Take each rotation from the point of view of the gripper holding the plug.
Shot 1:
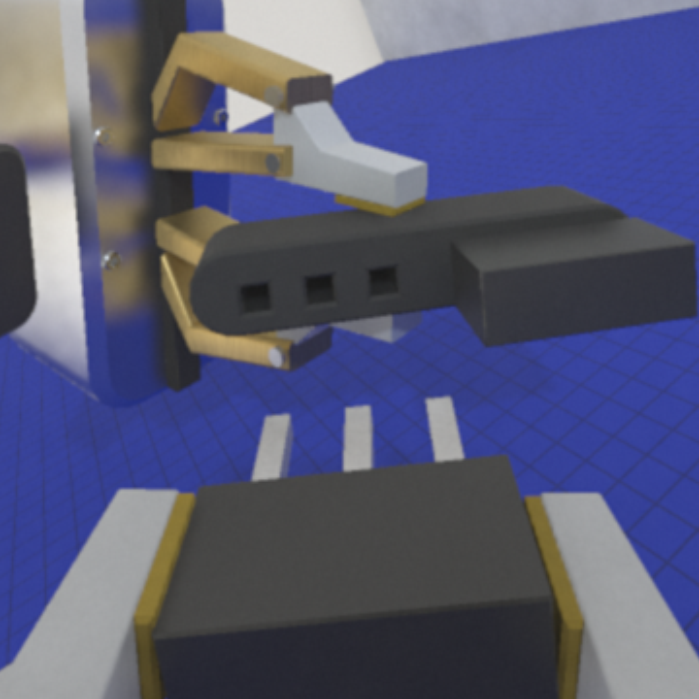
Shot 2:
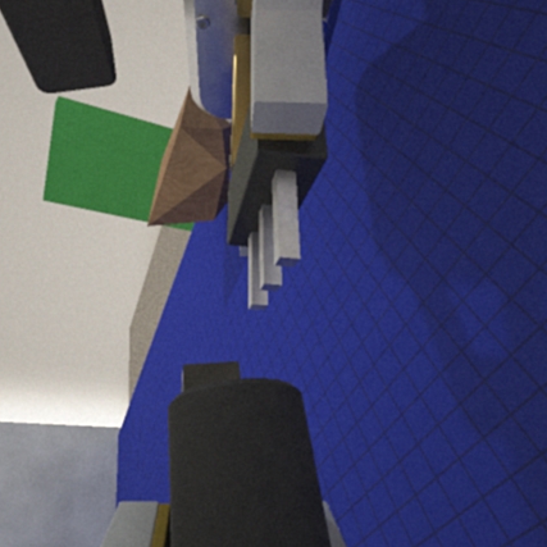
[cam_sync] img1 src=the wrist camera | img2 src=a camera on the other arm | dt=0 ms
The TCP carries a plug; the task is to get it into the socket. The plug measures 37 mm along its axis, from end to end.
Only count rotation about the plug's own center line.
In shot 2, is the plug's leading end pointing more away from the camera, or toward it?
toward
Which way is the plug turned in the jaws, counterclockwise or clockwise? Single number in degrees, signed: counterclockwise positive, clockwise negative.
+7.5
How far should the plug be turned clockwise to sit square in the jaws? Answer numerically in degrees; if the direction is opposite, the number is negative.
+7.5
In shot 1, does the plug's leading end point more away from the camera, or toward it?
away
